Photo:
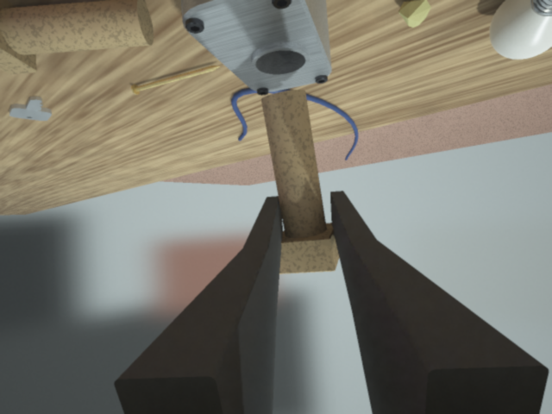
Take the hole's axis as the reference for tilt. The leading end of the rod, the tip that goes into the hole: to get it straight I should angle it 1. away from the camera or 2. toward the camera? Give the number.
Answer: 1

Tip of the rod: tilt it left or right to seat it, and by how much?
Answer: Right by 5°

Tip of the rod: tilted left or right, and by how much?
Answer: Left by 5°
